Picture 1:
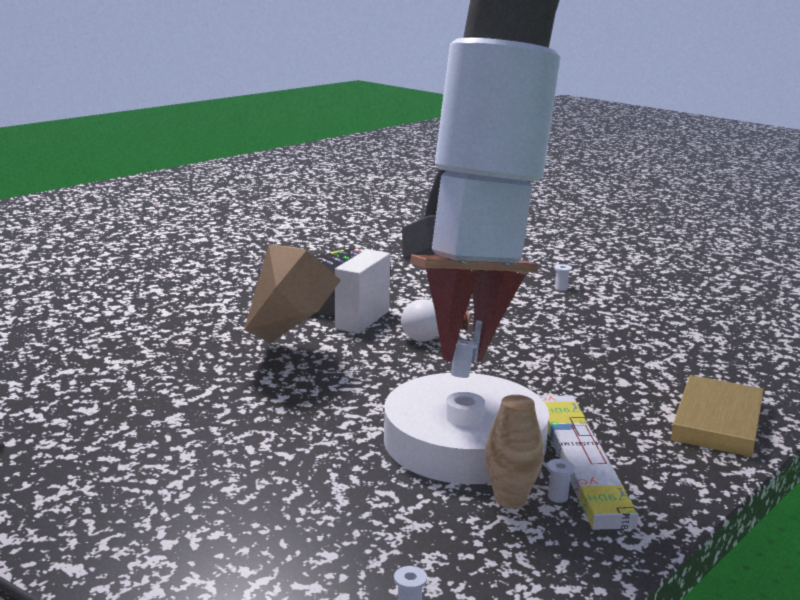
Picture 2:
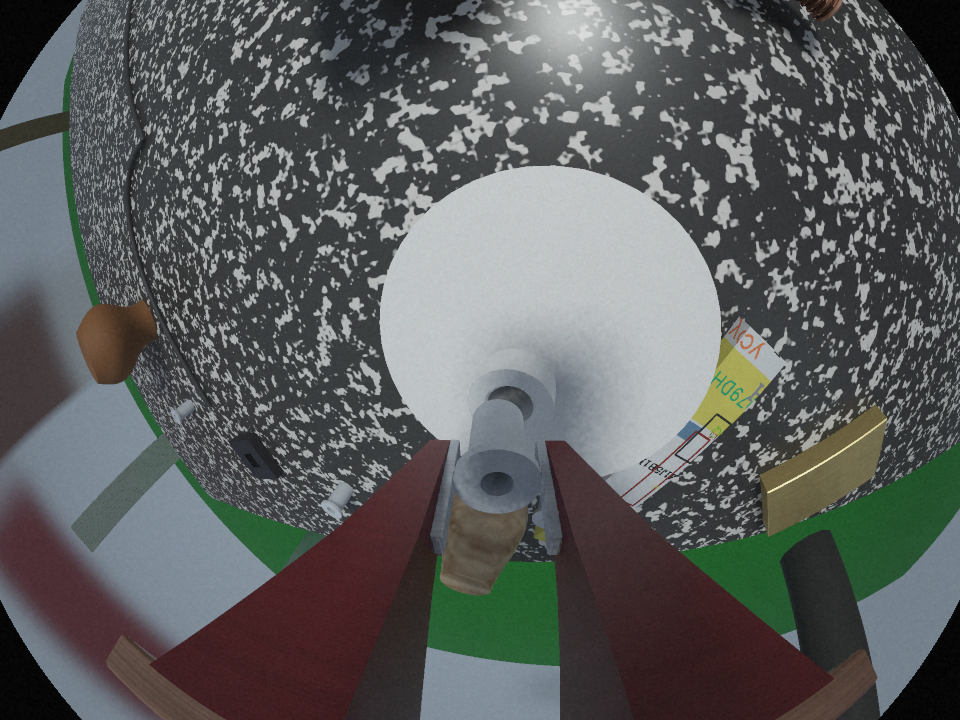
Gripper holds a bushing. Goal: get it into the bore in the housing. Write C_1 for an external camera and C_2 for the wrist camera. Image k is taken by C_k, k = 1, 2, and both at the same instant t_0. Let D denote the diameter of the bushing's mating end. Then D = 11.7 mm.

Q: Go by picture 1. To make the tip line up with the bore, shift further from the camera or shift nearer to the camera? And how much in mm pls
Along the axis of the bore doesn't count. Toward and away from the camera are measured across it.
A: 5.1 mm nearer
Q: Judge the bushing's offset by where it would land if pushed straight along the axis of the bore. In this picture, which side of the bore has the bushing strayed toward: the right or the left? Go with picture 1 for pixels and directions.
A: It has strayed toward the left.
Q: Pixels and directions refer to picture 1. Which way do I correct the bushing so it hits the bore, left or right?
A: right
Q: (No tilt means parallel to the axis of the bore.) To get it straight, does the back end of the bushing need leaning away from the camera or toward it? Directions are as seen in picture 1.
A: Toward the camera
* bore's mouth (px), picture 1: x=465, y=400
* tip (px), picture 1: x=460, y=375
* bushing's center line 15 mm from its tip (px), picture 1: x=463, y=352
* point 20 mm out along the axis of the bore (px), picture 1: x=467, y=371
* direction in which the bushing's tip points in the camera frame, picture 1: [-0.12, 0.98, 0.16]
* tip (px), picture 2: x=497, y=421
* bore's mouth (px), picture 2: x=509, y=407
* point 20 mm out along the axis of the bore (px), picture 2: x=494, y=458
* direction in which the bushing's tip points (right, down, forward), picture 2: [0.05, -0.37, 0.93]
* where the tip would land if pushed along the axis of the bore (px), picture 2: x=508, y=387
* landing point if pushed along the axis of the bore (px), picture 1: x=458, y=396
